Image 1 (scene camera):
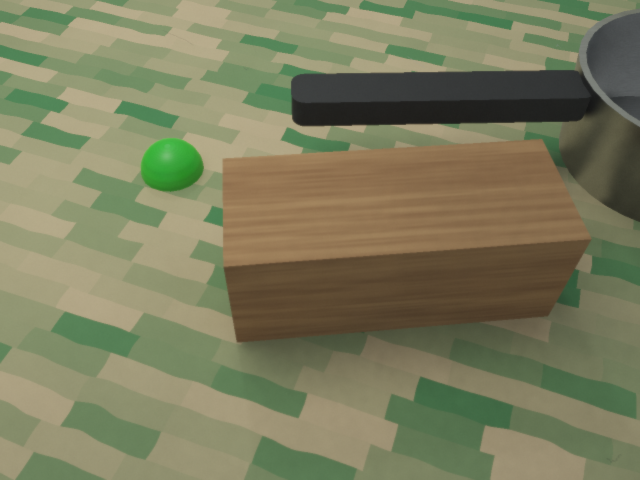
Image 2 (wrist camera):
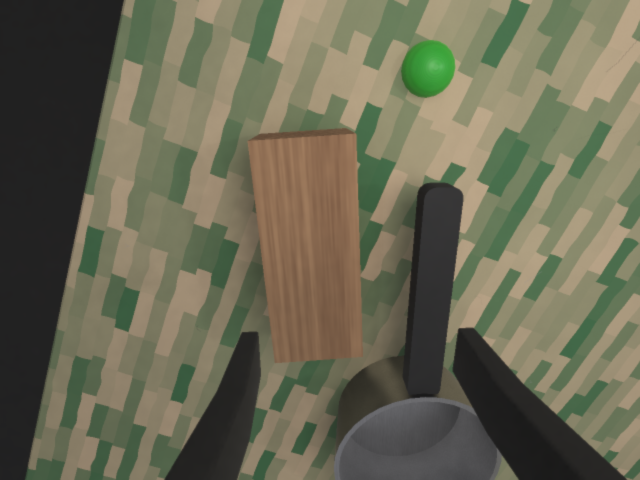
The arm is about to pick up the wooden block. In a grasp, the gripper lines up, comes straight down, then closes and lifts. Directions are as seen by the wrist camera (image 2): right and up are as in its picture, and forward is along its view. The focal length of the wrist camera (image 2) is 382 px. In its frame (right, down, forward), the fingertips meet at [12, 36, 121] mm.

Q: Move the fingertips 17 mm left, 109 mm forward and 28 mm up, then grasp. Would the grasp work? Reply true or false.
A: true
